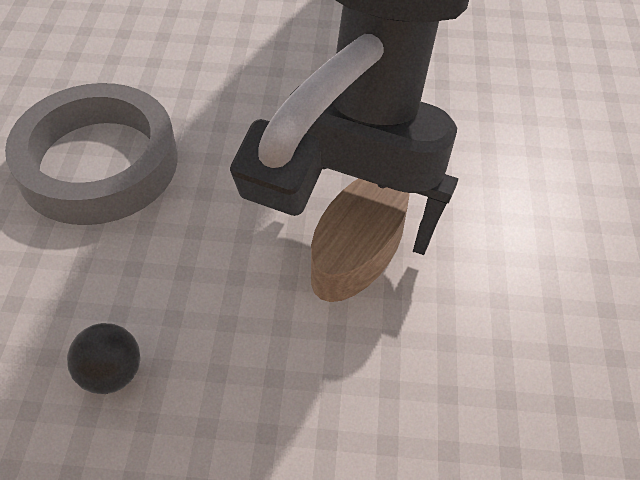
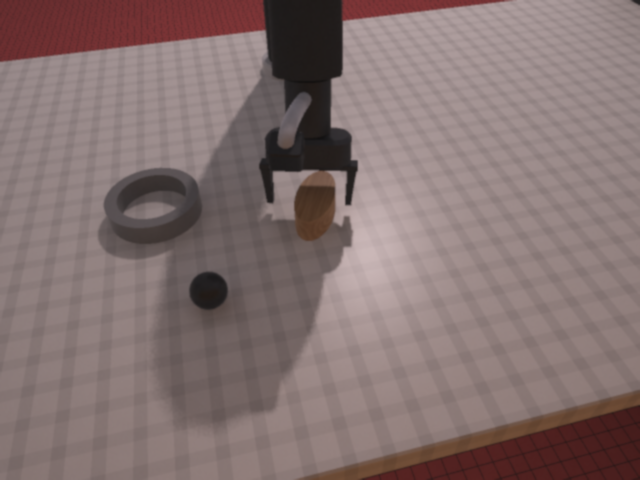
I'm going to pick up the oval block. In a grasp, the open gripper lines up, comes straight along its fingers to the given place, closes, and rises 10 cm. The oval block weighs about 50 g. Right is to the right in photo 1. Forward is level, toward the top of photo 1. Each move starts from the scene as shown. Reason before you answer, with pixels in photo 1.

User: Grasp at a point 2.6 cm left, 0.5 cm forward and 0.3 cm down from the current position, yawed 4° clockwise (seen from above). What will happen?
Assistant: Open fingertips: [250, 197] and [367, 245]
Their height above the table: 1.0 cm
Way in: a finger hits the oval block at [378, 215].
Answer: A finger hits the oval block on the way in.

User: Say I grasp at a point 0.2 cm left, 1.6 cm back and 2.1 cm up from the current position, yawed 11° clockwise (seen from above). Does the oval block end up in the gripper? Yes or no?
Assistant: Open fingertips: [292, 193] and [413, 257]
Their height above the table: 3.5 cm
Way in: clear.
Between the pads: nothing. They close 0.5 cm short of it.
Answer: No

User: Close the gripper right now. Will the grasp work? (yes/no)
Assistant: Open fingertips: [290, 204] and [414, 246]
Their height above the table: 1.4 cm
Way in: clear.
The fingers overlap it by 1.7 cm from their tips.
Width at the pads: 4.2 cm
Once gripped, the pads press on it head-on.
Weight: about 50 g
Center of mass: [360, 233]
The pads can hold that.
Answer: yes
